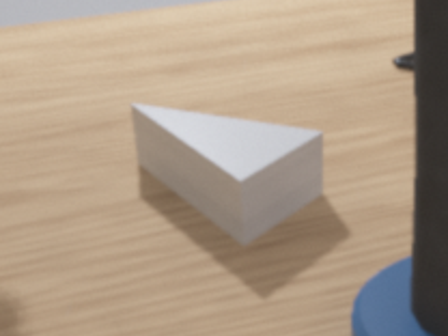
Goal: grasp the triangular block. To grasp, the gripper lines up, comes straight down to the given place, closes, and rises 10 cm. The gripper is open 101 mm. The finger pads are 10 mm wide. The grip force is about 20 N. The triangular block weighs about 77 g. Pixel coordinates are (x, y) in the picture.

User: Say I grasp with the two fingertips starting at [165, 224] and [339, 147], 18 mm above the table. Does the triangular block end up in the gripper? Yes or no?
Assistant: Yes
